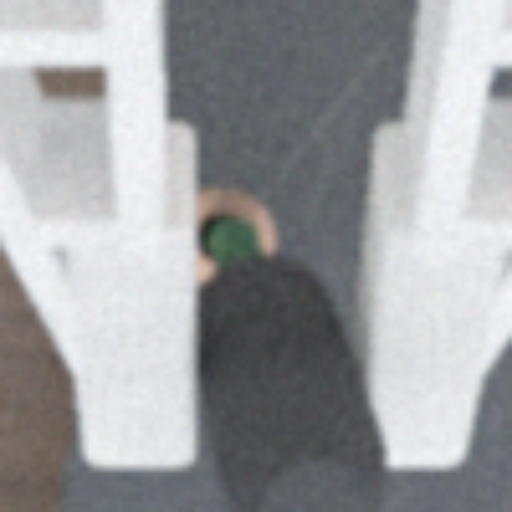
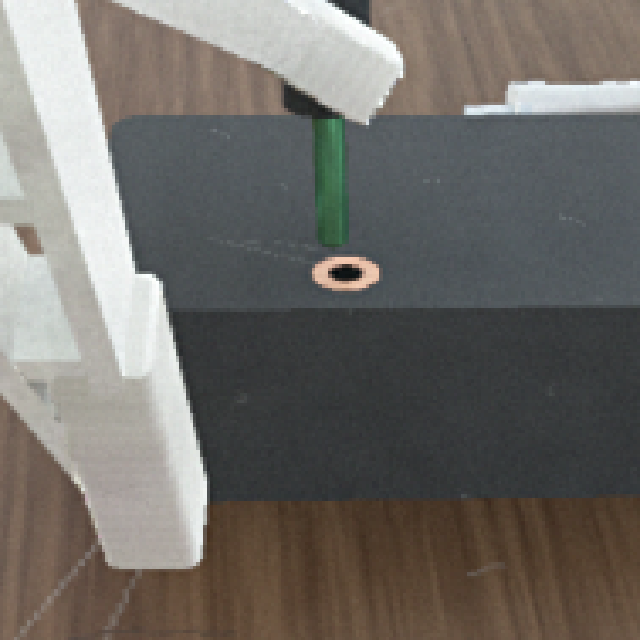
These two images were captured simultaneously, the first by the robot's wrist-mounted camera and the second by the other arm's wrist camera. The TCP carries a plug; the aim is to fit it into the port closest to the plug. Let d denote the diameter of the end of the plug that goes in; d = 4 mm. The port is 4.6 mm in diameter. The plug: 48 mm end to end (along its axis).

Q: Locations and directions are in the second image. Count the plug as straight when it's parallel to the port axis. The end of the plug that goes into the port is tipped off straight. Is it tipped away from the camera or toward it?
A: toward
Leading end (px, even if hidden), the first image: (234, 238)
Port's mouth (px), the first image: (221, 237)
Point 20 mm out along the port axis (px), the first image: (223, 332)
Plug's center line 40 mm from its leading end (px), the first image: (301, 457)
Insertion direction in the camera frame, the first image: [0.00, -0.42, 0.91]
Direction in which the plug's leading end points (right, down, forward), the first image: [-0.09, -0.41, 0.91]
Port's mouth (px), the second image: (346, 273)
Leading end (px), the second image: (333, 243)
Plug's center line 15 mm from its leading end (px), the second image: (329, 127)
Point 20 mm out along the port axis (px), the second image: (343, 125)
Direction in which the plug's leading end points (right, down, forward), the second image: [0.00, 0.85, 0.53]
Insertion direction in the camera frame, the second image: [-0.02, 0.80, 0.60]
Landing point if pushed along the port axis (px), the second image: (334, 270)
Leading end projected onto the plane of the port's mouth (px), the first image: (233, 221)
